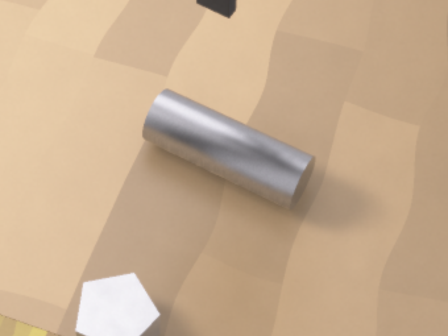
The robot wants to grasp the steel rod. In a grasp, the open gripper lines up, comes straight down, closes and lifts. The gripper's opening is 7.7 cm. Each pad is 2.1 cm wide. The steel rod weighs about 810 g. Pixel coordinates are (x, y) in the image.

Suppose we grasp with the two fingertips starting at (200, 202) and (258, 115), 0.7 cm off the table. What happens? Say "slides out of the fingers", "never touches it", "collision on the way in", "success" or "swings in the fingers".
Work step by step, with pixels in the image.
Way in: clear.
The fingers overlap it by 2.9 cm from their tips.
Width at the pads: 3.5 cm
Once gripped, the pads press on it head-on.
Weight: about 810 g
Center of mass: (227, 147), 0.2 cm horizontally from the middle of where it's gripped
The pads can hold that.
Answer: success
